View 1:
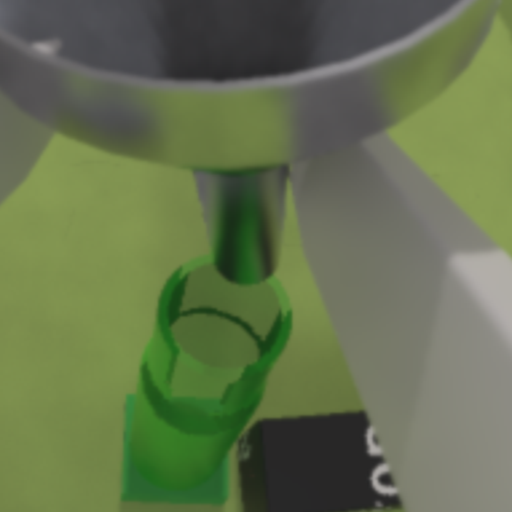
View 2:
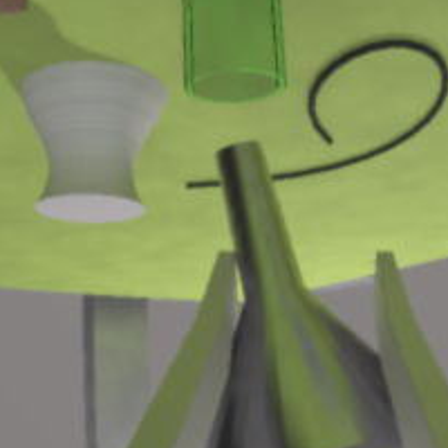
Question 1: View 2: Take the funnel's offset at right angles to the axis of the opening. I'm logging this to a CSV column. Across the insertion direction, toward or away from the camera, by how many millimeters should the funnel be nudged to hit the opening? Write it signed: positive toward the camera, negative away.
6
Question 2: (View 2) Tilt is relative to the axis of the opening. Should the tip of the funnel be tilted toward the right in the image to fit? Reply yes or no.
yes
